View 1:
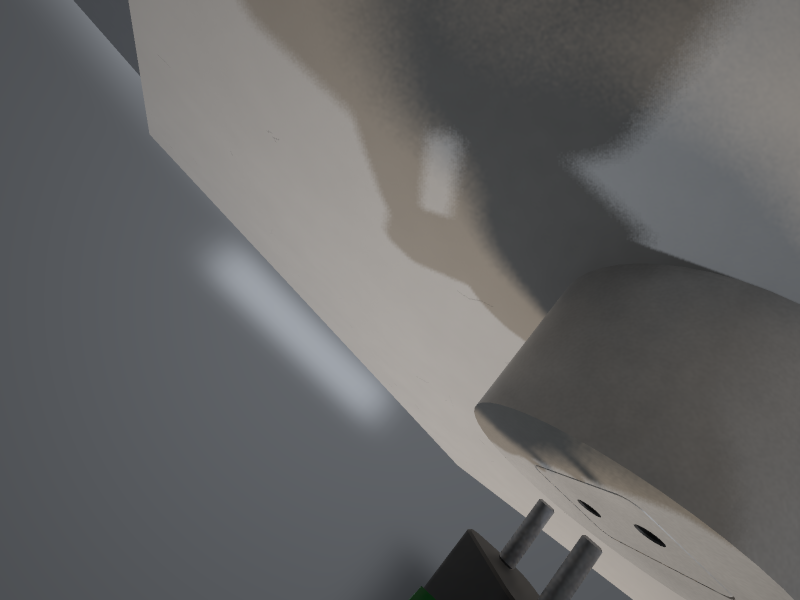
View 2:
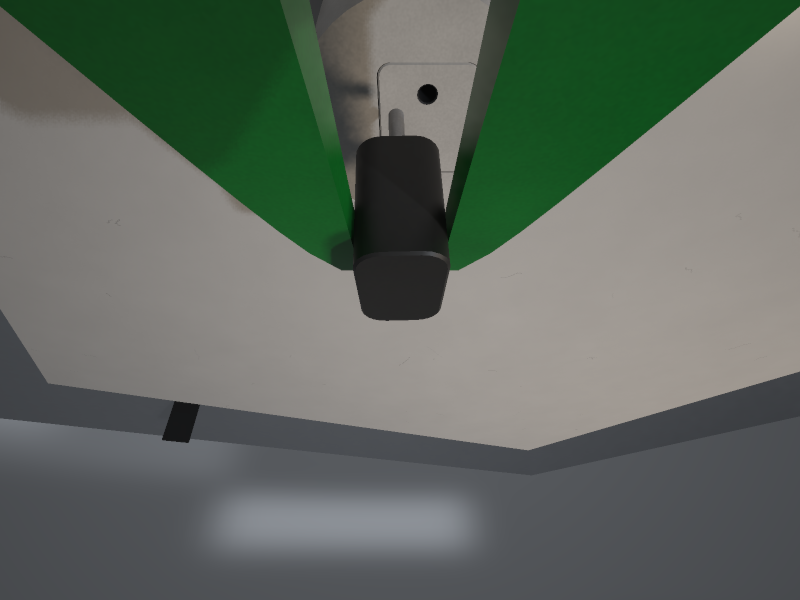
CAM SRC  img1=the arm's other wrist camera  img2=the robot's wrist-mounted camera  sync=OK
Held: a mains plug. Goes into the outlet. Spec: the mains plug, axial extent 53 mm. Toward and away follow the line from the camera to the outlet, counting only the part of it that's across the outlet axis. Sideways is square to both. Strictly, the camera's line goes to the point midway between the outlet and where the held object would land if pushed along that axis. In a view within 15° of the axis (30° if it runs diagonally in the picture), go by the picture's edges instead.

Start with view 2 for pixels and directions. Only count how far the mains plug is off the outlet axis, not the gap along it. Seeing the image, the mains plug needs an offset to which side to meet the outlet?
The right
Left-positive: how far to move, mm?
-9.3 mm
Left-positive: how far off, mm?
9.3 mm
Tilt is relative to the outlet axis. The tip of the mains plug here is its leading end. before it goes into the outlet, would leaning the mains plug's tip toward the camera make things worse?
yes
